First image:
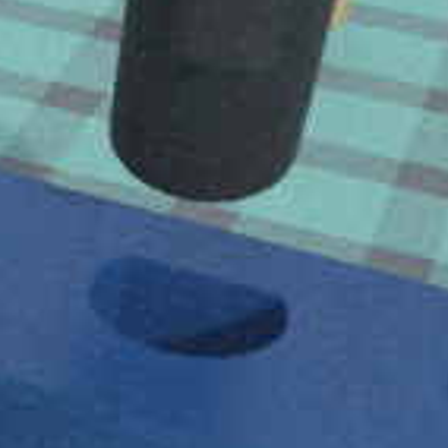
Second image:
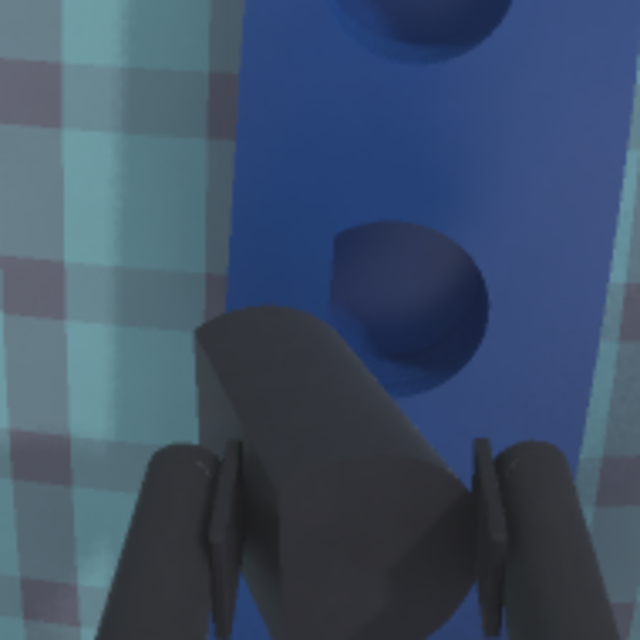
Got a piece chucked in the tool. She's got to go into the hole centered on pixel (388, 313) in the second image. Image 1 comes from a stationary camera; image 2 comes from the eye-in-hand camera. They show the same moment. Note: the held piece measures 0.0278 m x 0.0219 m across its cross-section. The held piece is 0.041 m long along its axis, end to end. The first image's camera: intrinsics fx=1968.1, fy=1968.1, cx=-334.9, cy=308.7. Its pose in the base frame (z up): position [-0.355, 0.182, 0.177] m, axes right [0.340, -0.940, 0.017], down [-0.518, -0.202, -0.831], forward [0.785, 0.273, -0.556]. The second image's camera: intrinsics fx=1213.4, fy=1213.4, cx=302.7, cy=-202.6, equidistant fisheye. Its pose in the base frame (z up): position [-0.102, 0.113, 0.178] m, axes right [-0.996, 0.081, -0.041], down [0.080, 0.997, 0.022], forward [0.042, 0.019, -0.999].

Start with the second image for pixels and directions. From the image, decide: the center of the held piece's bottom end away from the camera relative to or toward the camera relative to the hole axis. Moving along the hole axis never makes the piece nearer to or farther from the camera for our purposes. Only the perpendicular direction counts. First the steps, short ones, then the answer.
The second image: leading end at [257, 401], hole at [388, 313]
The first image: leading end at [203, 133], hole at [187, 301]
Let g be the gap along the axis, d the offset away from the second image's camera, and s the offset to the right in the second image
s ≈ -17.0 mm
In the second image it looks 10.9 mm out along the axis: 0.43 g + 0.9 d + 0.1 s = 10.9
In the first image it looks 25.2 mm out along the axis: 0.85 g + 0.08 d - 0.52 s = 25.2
Solving: g = 18.8 mm, d = 5.0 mm
Answer: Away
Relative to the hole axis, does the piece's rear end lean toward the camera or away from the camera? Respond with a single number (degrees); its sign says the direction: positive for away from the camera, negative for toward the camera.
-3
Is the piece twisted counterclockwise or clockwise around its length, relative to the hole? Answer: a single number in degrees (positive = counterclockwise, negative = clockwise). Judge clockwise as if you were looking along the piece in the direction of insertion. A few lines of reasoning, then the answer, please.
Across its leading end, its midline runs from [174, 411] to [338, 389]
Matched to the hole, that would run from [174, 405] to [337, 395]
So it's rolled about 5° counterclockwise
Answer: 5
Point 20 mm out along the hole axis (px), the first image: [210, 184]
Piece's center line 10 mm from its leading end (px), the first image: [212, 85]
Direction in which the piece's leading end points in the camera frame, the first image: [0.08, 0.62, 0.78]
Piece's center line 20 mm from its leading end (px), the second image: [300, 474]
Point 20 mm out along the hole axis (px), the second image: [391, 378]
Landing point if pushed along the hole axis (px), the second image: [267, 338]
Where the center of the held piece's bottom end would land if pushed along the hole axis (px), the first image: [182, 239]
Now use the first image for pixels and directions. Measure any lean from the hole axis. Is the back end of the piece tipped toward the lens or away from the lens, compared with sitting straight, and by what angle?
Toward the lens, 19°
